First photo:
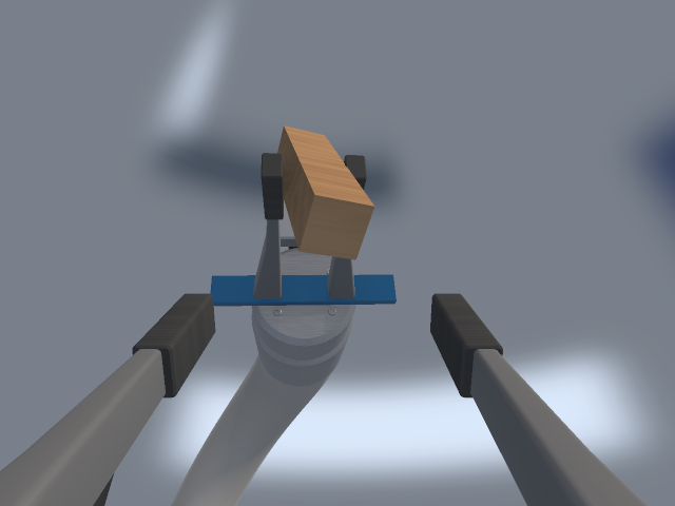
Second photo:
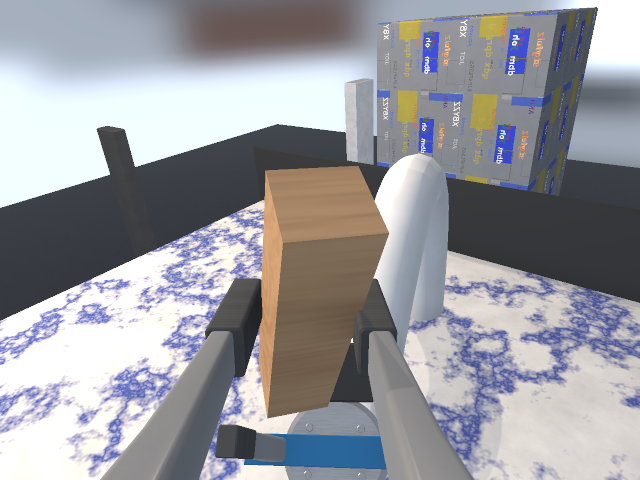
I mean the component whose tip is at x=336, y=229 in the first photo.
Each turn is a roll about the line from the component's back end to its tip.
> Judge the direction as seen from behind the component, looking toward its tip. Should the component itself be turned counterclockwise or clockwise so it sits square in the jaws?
Clockwise
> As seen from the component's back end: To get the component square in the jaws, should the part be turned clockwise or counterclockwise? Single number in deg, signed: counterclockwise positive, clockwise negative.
-13
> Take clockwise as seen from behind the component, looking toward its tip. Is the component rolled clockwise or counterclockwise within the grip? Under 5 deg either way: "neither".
Counterclockwise
